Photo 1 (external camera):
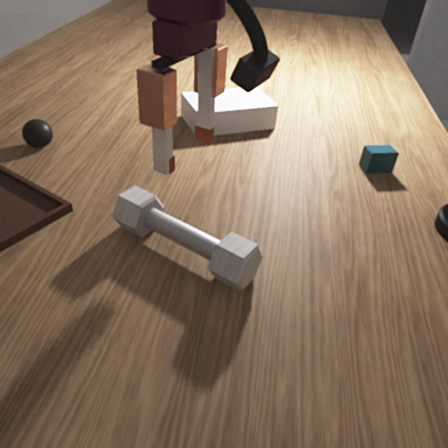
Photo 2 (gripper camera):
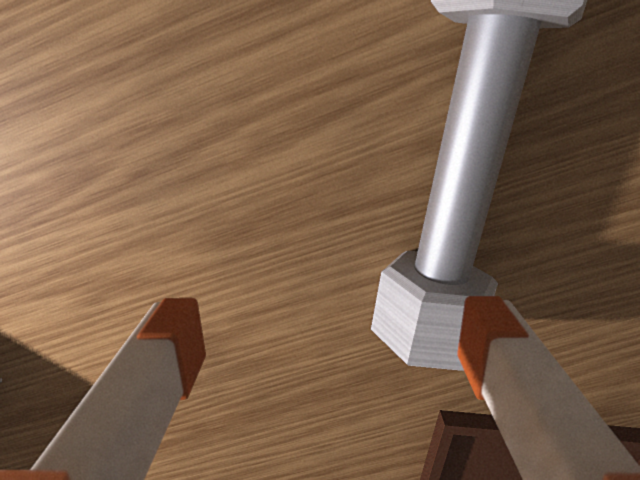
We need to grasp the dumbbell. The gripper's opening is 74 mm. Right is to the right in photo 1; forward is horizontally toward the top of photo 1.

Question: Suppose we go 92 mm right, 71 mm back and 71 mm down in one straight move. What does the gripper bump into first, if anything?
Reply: The dumbbell
